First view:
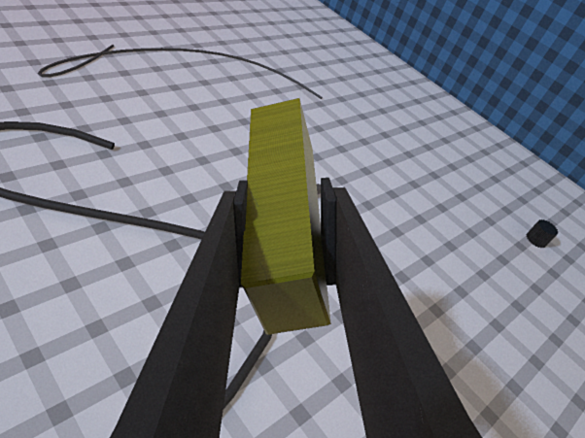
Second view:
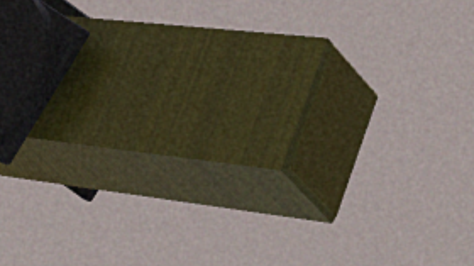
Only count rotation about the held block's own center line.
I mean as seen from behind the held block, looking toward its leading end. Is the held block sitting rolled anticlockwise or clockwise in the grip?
Anticlockwise
